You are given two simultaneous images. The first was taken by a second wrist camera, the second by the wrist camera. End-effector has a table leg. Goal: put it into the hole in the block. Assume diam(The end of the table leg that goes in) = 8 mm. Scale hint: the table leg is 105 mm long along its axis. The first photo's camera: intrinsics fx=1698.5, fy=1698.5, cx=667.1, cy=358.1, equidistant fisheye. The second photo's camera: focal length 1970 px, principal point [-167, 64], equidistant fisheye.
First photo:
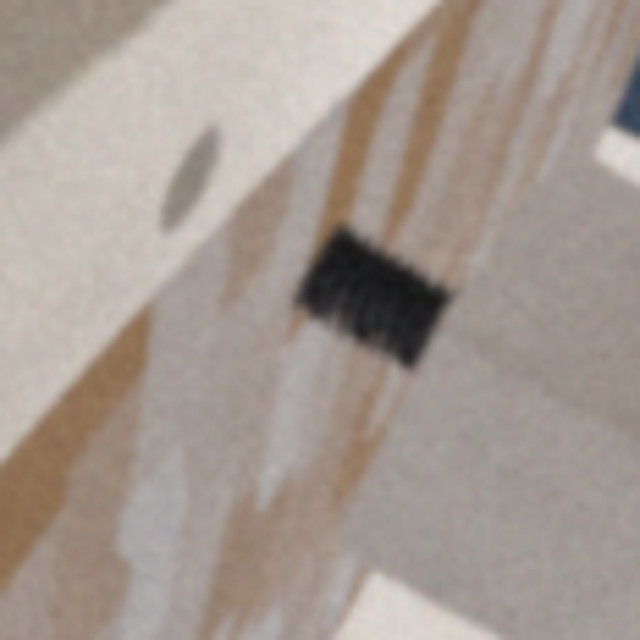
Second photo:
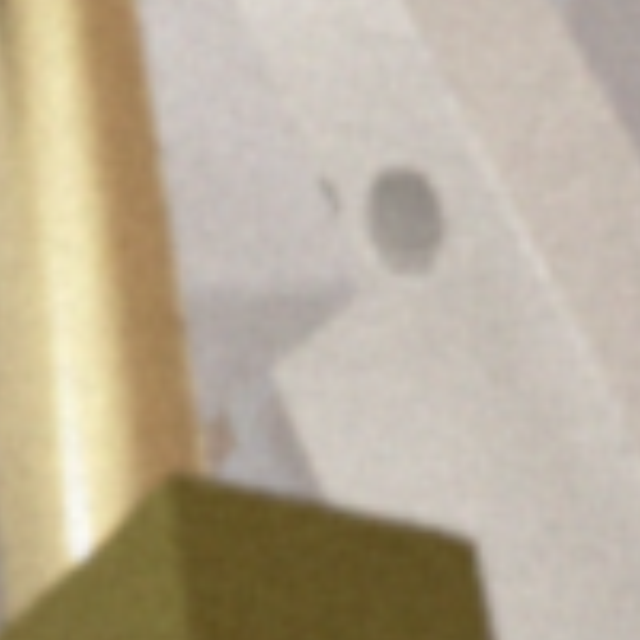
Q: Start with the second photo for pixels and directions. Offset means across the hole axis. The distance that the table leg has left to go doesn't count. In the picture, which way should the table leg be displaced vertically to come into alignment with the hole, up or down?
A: Down
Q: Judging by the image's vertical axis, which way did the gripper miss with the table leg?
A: Up
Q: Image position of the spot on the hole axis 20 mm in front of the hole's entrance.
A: [204, 241]
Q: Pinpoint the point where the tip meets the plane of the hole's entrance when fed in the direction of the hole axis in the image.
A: [413, 210]
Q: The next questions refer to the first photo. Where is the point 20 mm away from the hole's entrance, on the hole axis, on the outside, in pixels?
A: [423, 300]
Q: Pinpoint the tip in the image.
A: [317, 265]
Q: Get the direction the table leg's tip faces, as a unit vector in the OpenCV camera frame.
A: [-0.87, -0.50, -0.05]
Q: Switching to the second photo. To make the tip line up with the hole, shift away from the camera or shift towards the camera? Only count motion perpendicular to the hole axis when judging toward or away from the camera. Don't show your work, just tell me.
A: away
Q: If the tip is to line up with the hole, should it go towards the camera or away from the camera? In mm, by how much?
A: away, 2 mm
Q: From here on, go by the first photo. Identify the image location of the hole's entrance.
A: [192, 179]
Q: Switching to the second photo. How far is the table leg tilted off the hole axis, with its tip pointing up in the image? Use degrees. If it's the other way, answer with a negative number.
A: -2
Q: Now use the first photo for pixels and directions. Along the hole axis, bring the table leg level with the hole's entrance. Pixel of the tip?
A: [188, 197]
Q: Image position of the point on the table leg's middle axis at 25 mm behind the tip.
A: [606, 432]
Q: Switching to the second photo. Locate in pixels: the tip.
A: [305, 219]
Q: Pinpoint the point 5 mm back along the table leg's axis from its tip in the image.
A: [256, 221]
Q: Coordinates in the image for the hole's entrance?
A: [401, 224]
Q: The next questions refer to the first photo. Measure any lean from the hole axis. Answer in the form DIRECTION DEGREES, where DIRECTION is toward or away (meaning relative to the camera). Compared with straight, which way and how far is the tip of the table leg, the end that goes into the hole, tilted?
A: toward 3
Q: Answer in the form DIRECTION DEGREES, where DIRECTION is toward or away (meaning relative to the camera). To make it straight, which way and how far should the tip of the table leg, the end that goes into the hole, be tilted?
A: away 3
